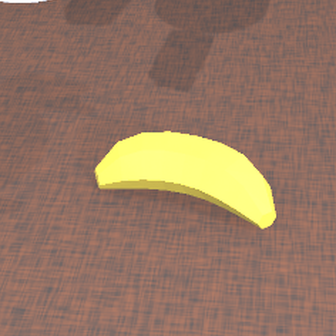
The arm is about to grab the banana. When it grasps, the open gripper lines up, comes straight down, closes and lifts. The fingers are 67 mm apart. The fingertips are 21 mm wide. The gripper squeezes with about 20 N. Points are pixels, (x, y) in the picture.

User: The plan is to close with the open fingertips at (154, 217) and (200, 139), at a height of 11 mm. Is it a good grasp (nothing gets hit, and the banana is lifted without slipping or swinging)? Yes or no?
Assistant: Yes
